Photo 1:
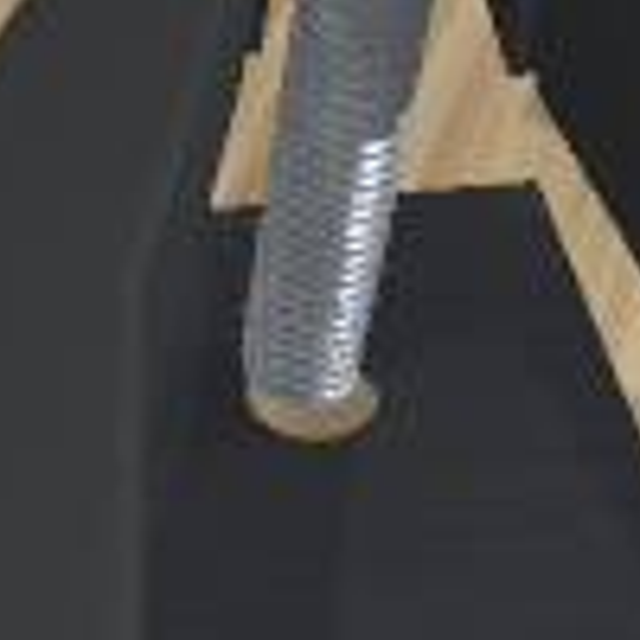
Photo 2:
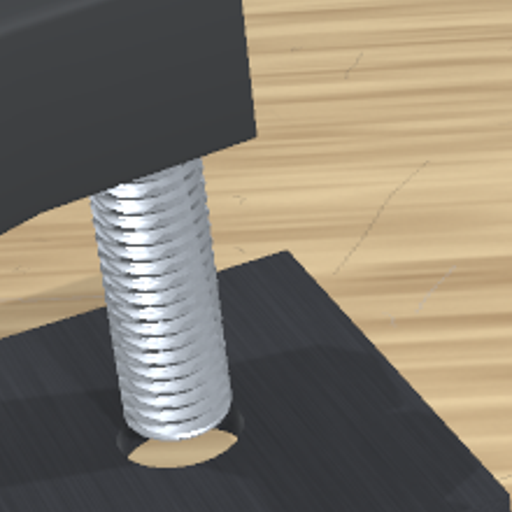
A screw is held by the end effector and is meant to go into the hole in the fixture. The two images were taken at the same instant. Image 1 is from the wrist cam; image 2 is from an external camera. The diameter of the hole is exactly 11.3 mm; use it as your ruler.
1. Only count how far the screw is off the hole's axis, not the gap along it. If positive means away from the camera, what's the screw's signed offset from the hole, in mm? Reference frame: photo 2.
+1.0 mm
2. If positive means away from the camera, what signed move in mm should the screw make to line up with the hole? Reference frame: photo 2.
-1.0 mm
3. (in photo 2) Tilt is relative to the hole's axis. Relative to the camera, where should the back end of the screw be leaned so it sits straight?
Away from the camera
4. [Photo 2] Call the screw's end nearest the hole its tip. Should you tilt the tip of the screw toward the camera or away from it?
toward
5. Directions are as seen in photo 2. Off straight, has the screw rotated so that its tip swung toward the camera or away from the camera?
Away from the camera
